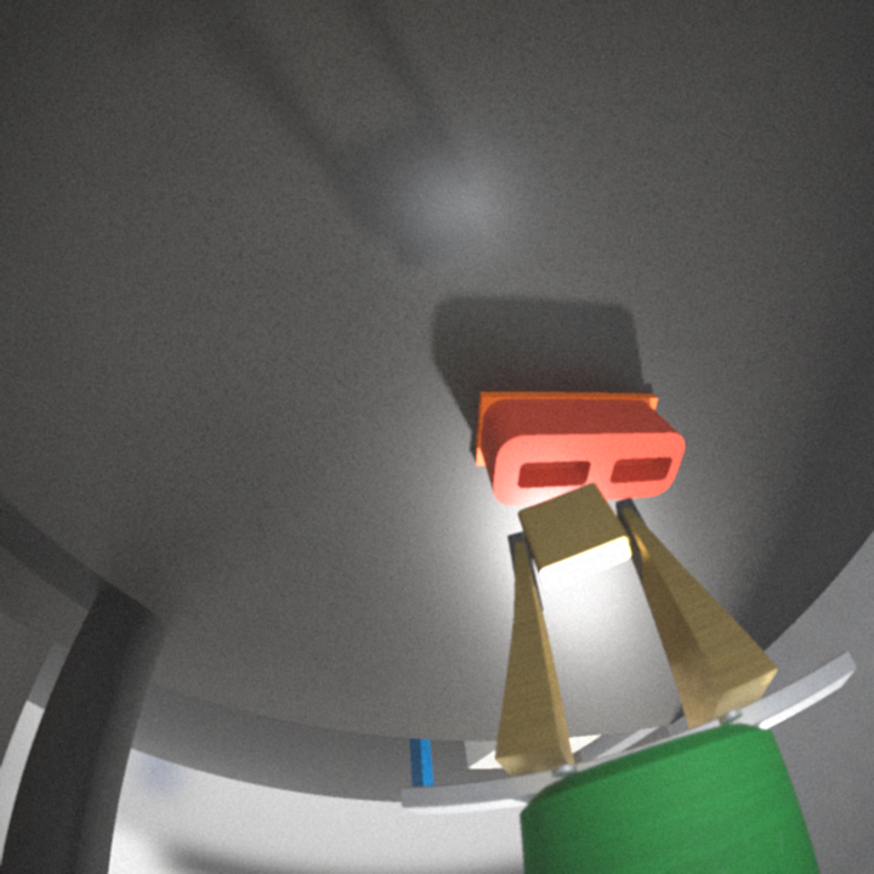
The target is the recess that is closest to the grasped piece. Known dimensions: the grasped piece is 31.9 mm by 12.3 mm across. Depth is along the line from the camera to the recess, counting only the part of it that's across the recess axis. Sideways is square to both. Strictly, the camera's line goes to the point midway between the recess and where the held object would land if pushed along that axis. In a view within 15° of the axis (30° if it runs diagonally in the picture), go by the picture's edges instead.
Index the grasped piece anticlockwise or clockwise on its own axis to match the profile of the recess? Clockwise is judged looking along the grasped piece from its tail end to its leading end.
Clockwise
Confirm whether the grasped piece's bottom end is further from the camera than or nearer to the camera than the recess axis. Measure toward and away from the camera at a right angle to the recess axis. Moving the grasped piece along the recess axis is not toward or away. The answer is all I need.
Nearer
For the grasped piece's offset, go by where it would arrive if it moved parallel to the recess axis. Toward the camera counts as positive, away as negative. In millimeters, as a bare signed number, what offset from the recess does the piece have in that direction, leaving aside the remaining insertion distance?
9.3
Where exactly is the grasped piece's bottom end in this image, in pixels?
[559, 506]
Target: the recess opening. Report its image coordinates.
[554, 474]
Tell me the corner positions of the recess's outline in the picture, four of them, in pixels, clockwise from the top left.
[520, 462], [592, 460], [585, 485], [516, 488]
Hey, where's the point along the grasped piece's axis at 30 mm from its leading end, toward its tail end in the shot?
[586, 563]
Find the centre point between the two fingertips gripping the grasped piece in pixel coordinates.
[572, 531]
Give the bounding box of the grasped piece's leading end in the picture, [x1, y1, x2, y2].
[515, 480, 599, 532]
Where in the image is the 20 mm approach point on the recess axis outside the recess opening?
[569, 503]
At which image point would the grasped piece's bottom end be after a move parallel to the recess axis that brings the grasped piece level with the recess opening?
[538, 464]
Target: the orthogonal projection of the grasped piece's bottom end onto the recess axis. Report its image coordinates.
[576, 517]
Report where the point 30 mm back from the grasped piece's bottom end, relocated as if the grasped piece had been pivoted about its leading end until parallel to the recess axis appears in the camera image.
[585, 564]
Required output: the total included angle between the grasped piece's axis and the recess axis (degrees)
1 deg
